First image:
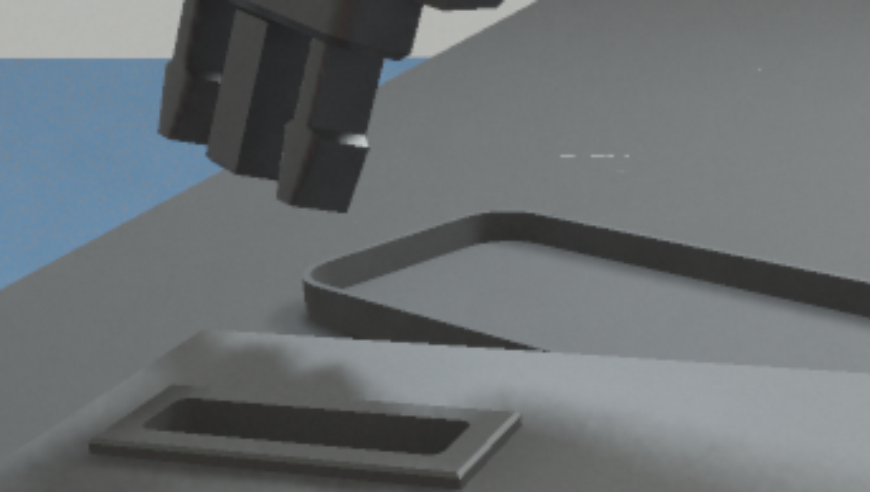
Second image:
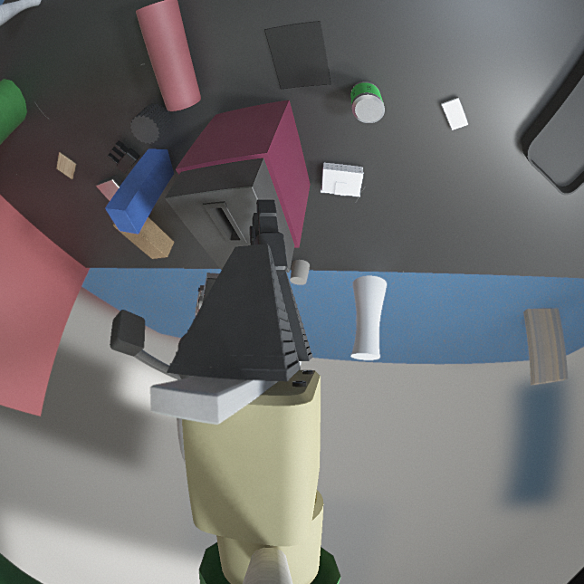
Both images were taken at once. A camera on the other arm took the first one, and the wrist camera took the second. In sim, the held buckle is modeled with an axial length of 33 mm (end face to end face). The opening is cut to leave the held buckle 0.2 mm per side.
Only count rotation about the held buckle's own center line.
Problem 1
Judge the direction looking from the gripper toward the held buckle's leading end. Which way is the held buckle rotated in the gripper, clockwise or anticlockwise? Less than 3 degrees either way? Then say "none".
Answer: clockwise
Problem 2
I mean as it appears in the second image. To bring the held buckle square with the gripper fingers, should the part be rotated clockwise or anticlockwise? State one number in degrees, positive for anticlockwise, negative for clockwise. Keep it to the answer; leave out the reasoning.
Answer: 24
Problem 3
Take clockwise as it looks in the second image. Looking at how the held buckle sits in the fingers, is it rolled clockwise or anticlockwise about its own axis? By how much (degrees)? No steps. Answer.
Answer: clockwise, 24 degrees
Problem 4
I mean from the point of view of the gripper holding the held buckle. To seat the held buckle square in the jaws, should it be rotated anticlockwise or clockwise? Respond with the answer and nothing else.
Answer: anticlockwise
